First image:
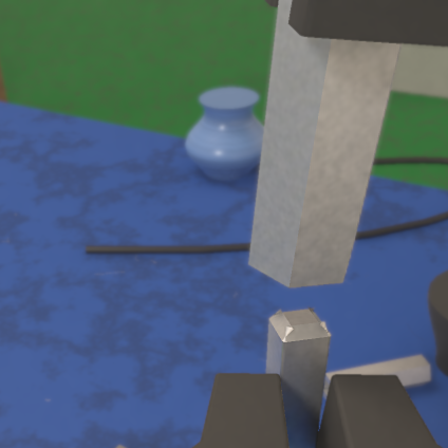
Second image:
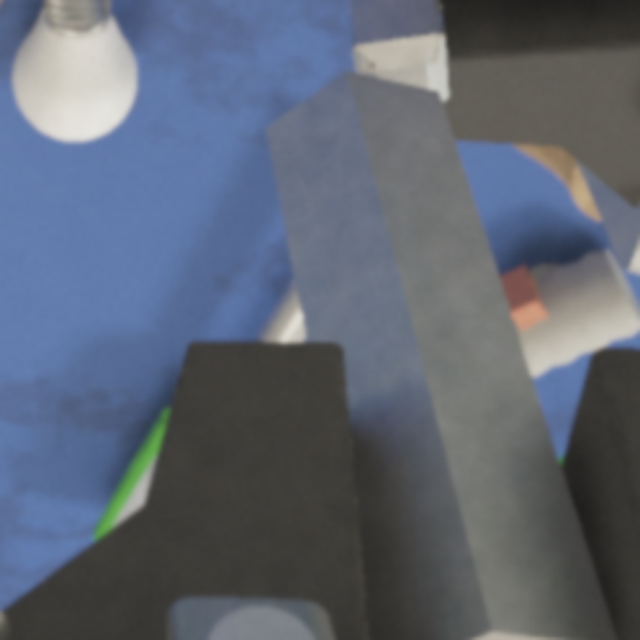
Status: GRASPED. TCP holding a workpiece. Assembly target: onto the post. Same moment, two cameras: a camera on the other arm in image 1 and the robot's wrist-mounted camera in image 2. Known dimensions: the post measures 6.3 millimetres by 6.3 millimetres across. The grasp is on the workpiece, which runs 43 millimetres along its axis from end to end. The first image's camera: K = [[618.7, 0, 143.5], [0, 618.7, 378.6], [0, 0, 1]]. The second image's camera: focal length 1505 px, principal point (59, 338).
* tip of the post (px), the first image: (300, 317)
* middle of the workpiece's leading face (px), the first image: (299, 261)
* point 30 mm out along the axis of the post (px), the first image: (324, 56)
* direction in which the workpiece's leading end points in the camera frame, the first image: [0.01, 0.74, 0.67]
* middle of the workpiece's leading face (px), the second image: (356, 144)
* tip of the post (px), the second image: (402, 86)
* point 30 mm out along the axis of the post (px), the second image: (438, 425)
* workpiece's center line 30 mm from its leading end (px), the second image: (444, 491)
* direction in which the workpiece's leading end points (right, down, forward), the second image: [-0.03, -0.73, 0.68]
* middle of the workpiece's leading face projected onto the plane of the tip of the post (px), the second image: (351, 86)
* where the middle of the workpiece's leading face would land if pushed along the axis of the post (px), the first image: (296, 303)
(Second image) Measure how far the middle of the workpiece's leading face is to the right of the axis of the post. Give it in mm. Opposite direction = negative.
-3.5
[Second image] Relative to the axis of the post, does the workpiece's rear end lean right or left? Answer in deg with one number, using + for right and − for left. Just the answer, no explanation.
7
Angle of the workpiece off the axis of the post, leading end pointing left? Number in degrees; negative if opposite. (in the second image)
7
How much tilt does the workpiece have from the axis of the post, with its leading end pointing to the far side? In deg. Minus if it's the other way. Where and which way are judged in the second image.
2
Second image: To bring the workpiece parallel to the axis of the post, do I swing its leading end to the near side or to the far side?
near side
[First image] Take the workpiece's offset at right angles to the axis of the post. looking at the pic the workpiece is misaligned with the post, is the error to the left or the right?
to the left
